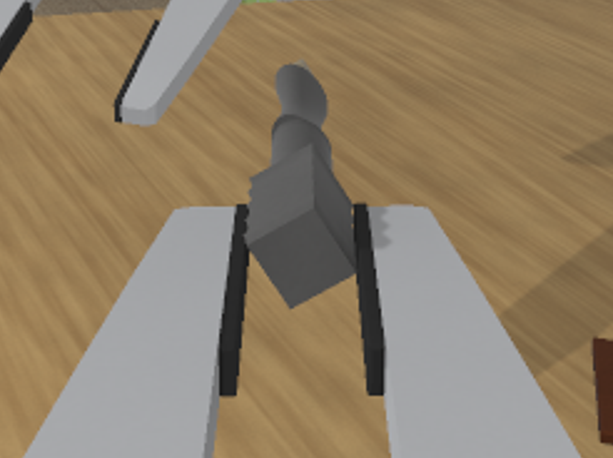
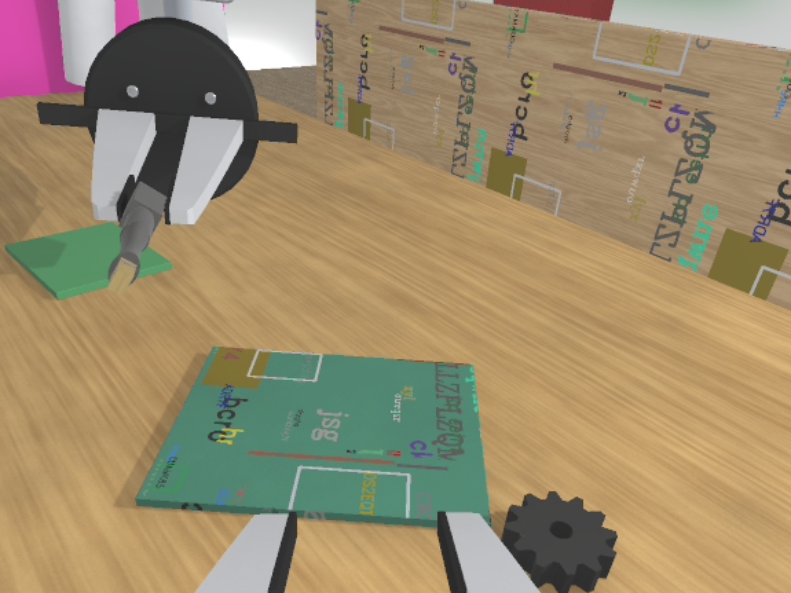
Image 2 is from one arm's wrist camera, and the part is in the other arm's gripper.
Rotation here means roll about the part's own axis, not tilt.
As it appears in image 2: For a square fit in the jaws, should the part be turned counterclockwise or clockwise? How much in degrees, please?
counterclockwise, 31°
